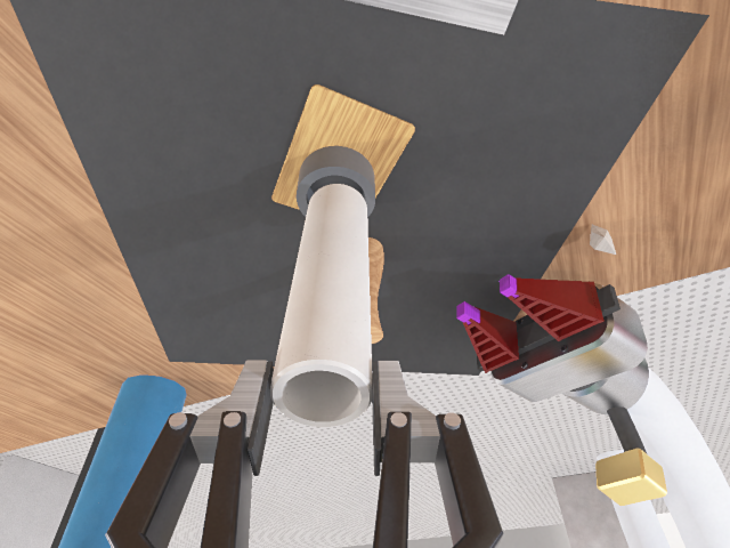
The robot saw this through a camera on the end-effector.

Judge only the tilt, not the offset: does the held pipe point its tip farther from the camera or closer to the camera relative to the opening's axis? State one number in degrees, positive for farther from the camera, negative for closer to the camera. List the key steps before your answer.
If it were straight, the held pipe would be seen about 41° from end-on
It's seen about 28° from end-on
Its rear end leans 41 - 28 = 13° closer to the camera, so its tip points farther from the camera
Answer: 13
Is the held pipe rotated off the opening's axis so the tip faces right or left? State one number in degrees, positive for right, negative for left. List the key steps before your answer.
Tip at (337, 211)
50 mm back along its center line: (333, 261)
If it were straight, that would be at (334, 279)
The difference has a component of 2.3 px left
At about 2.12 px/mm, that's 2.3 / 2.12 = 1.1 mm
Its rear end leans asin(1.1 / 50) = 1° that way, so its tip points right
Answer: 1
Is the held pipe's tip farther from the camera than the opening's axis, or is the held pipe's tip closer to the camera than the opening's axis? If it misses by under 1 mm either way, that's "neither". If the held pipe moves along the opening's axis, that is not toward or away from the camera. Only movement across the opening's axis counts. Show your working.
Tip at (337, 211), opening at (336, 199)
Gap along the axis ≈ 15.0 mm
Pushed straight in, it lands at (338, 194)
Its miss has a component of 5.7 px closer to the camera
Scale that way ≈ 1.35 px/mm
Offset = 5.7 / 1.35 = 4.2 mm
Answer: Closer
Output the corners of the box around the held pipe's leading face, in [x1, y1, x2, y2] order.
[308, 183, 367, 236]
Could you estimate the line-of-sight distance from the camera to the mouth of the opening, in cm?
26.0 cm
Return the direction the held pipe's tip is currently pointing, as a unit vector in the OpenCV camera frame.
[-0.01, -0.58, 0.81]
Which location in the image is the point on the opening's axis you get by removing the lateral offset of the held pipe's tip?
(335, 216)
